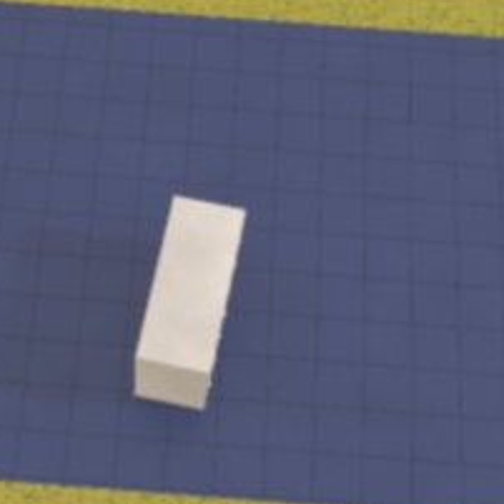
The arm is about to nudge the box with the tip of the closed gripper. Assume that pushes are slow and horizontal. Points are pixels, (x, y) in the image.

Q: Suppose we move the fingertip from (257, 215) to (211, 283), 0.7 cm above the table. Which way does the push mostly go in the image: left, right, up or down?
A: down

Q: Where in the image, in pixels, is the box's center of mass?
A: (189, 303)

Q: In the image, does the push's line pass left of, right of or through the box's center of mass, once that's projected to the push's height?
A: Through it

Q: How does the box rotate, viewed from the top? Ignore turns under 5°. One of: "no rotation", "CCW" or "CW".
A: no rotation
